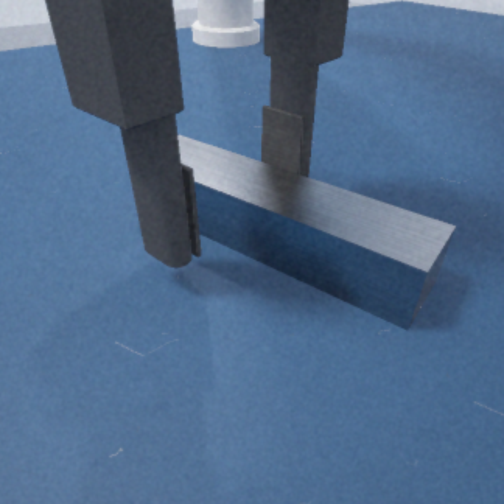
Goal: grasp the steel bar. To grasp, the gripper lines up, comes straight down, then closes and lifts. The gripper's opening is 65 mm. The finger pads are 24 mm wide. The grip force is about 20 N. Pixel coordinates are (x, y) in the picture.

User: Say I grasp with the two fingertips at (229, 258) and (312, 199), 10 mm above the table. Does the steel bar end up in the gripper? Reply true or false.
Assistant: true
